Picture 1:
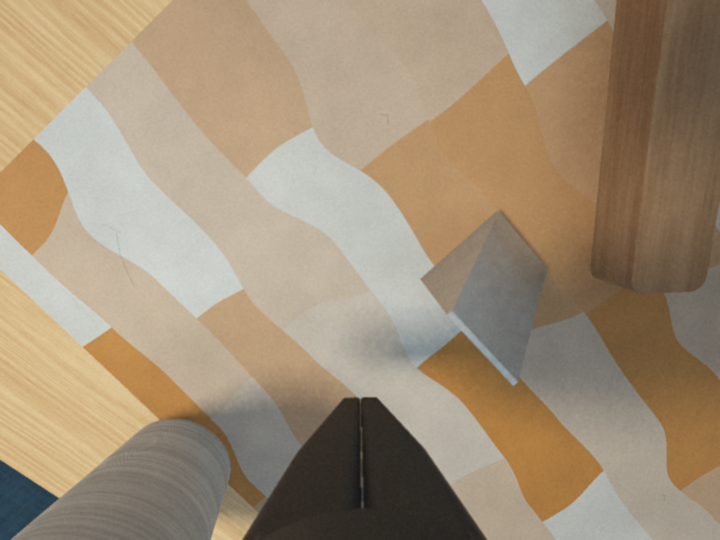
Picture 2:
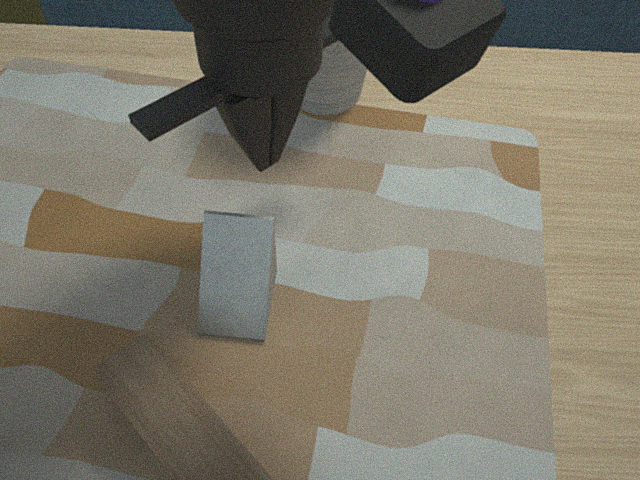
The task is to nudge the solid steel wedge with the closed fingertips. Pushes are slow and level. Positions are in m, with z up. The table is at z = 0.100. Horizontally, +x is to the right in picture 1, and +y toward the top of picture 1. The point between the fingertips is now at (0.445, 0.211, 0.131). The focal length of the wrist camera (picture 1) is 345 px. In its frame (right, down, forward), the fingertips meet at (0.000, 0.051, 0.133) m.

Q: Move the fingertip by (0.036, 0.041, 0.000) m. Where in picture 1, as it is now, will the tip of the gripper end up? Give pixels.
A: (459, 300)

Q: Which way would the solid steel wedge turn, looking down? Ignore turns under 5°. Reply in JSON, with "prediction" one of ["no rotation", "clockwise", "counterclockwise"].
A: {"prediction": "clockwise"}

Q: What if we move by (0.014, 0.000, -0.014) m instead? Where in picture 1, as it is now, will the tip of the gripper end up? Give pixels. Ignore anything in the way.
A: (392, 381)
